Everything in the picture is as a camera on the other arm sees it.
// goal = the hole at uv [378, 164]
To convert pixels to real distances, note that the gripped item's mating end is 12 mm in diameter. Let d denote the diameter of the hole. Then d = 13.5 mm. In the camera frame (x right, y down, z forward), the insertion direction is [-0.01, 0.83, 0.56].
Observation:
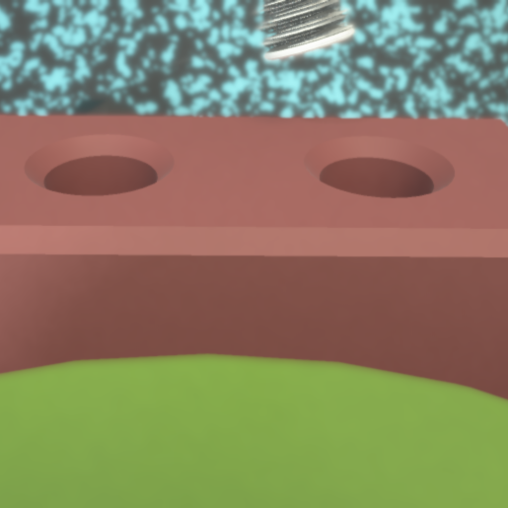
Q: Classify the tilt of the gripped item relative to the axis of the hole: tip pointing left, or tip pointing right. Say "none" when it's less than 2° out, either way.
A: Right
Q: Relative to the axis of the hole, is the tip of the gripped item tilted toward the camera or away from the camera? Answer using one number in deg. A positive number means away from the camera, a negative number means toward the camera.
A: -9
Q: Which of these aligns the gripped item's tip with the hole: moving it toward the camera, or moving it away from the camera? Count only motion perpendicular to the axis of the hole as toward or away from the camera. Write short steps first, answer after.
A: Tip at (309, 47), hole at (378, 164)
Gap along the axis ≈ 9.9 mm
Pushed straight in, it lands at (303, 124)
Its miss has a component of 34.8 px away from the camera
Scale that way ≈ 3.09 px/mm
Offset = 34.8 / 3.09 = 11.3 mm
So: Toward
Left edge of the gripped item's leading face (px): (265, 60)
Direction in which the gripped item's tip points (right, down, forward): [0.28, 0.89, 0.35]
